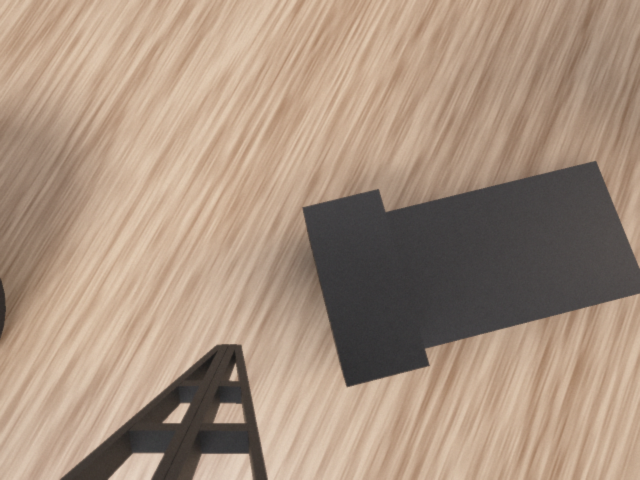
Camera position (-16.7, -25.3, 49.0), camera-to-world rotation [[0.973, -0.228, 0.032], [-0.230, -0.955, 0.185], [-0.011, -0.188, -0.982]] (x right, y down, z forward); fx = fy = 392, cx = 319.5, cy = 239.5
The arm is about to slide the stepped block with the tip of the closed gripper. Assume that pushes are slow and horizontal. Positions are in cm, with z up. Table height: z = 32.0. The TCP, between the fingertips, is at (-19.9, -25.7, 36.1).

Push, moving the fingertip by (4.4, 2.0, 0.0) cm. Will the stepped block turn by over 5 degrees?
Yes.

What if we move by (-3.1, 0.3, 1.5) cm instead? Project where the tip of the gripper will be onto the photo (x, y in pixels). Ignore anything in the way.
(104, 373)

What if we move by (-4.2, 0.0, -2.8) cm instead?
(140, 369)

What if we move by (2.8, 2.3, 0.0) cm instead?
(298, 261)
